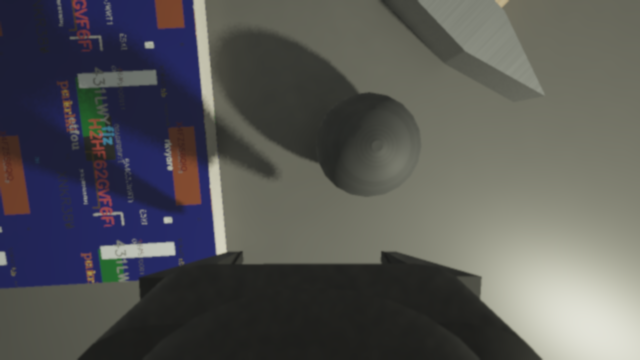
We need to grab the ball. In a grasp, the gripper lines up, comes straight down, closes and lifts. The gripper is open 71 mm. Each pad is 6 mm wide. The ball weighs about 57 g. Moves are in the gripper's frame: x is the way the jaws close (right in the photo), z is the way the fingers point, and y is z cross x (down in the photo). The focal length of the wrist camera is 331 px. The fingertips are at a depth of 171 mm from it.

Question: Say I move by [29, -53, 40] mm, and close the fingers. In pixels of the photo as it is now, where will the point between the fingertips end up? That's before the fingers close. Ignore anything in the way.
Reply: [359, 150]

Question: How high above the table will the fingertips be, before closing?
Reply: 6 mm

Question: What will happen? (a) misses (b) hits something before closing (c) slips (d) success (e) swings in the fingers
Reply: d

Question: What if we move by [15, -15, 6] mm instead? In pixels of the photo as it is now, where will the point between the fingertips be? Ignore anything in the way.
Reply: [341, 224]

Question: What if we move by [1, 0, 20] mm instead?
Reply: [313, 244]

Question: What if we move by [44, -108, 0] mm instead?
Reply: [405, 40]

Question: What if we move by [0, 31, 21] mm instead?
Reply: [312, 294]
